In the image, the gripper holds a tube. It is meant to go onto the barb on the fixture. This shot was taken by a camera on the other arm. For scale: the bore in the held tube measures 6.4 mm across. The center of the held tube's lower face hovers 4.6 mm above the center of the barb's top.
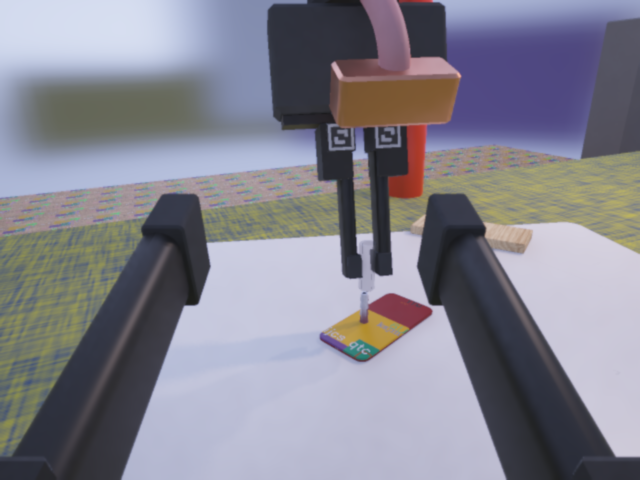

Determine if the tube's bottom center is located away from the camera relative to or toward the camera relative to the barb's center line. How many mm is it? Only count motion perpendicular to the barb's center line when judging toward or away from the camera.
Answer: toward, 1 mm
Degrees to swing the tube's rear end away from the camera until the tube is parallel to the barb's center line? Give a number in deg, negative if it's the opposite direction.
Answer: 2.4
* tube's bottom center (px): (366, 287)
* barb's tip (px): (364, 293)
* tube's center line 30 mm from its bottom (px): (367, 245)
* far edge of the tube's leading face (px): (366, 284)
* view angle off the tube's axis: 59.8 degrees
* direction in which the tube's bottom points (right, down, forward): [0.02, 0.92, 0.39]
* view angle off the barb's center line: 61.4 degrees
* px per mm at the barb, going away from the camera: 0.7
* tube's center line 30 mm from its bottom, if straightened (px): (367, 245)
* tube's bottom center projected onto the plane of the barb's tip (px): (366, 294)
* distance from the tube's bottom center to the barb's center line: 2 mm
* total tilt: 2.5 degrees
